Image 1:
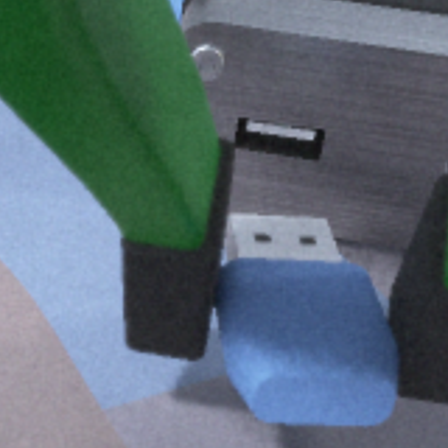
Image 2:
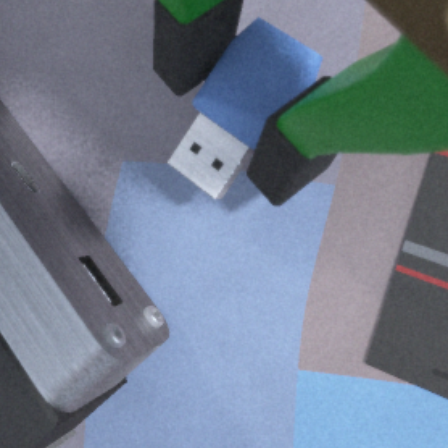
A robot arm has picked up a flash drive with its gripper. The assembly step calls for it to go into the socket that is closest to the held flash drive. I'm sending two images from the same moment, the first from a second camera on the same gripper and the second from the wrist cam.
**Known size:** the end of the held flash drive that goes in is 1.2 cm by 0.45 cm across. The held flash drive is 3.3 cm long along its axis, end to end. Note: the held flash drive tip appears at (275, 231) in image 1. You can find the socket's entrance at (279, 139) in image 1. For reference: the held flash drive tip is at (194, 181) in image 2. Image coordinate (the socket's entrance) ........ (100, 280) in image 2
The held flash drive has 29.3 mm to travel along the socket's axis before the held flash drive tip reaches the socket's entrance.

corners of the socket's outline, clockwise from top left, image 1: (238, 116), (326, 129), (319, 161), (233, 148)
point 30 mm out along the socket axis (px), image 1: (262, 245)
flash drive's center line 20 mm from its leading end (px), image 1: (302, 326)
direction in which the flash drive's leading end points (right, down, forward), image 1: [-0.05, -0.58, 0.81]
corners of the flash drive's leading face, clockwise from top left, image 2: (166, 162), (174, 163), (221, 199), (214, 199)
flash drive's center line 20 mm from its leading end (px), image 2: (252, 94)
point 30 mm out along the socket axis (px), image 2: (203, 182)
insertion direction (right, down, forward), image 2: [-0.68, 0.69, 0.24]
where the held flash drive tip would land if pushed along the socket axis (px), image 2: (93, 277)
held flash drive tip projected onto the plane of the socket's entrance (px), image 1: (289, 128)

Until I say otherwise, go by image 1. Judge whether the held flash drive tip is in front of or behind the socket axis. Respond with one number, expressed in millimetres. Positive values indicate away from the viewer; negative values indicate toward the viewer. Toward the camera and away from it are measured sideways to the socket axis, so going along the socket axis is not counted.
-1.8

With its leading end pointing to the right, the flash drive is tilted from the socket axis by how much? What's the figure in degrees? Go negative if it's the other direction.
-12

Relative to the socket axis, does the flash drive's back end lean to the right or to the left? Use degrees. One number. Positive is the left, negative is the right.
-12

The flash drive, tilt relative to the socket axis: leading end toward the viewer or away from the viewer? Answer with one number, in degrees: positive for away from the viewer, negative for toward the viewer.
0
